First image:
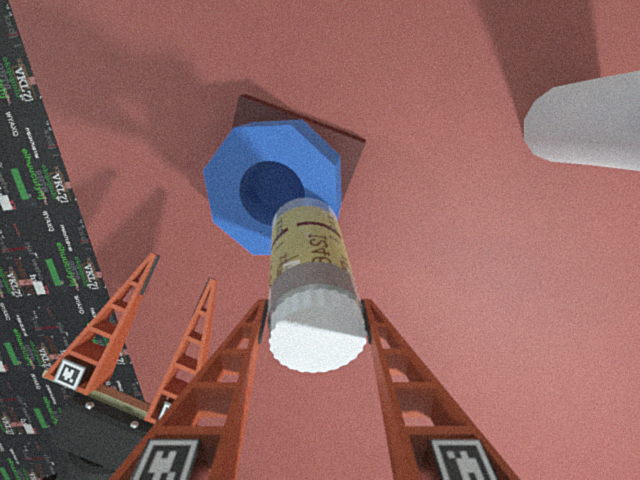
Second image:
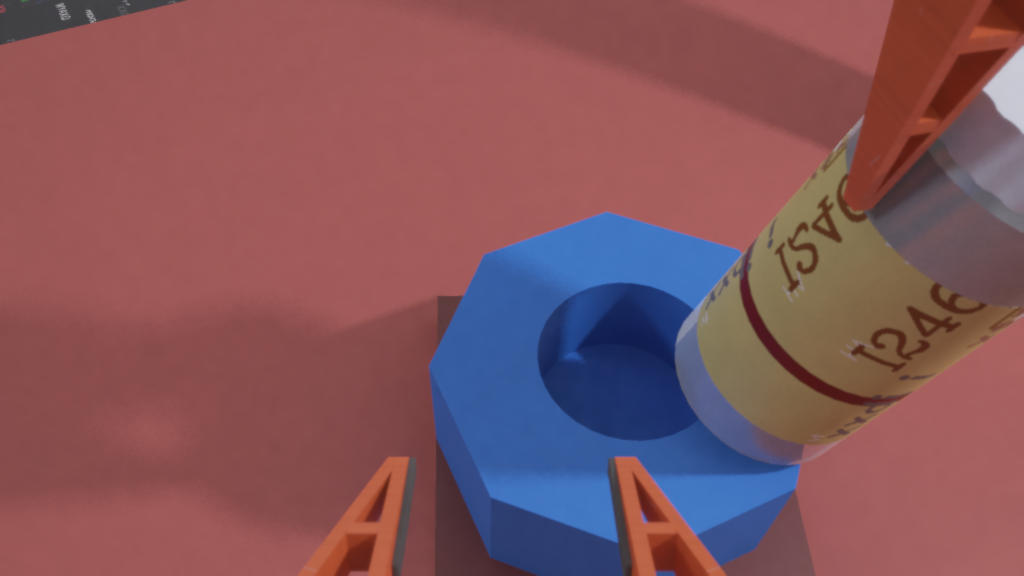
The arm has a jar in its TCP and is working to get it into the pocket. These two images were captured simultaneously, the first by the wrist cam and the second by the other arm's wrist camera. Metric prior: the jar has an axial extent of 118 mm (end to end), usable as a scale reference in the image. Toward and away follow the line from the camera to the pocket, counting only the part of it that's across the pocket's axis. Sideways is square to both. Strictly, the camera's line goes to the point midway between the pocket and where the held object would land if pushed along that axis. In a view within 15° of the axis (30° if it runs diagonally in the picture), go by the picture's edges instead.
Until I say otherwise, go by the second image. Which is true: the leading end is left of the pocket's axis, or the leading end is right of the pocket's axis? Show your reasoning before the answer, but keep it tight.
Leading end at [757, 380], pocket at [629, 356]
Gap along the axis ≈ 6.6 mm
Pushed straight in, it lands at [751, 391]
Its miss has a component of 126.6 px right
Scale that way ≈ 3.46 px/mm
Offset = 126.6 / 3.46 = 36.6 mm
Answer: right
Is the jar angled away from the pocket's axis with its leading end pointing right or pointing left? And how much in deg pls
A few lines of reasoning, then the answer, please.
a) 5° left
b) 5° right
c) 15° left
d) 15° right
Leading end at [757, 380]
50 mm back along its center line: [860, 287]
If it were straight, that would be at [806, 275]
The difference has a component of 56.1 px right
At about 4.33 px/mm, that's 56.1 / 4.33 = 13.0 mm
Its back end leans asin(13.0 / 50) = 15° that way, so its leading end points left
Answer: c
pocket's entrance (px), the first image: [271, 194]
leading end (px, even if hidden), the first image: [304, 226]
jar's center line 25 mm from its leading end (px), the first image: [306, 242]
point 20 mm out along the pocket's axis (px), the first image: [264, 202]
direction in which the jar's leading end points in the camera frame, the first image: [-0.08, -0.53, 0.84]
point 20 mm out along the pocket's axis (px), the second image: [638, 319]
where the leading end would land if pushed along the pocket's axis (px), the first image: [306, 223]
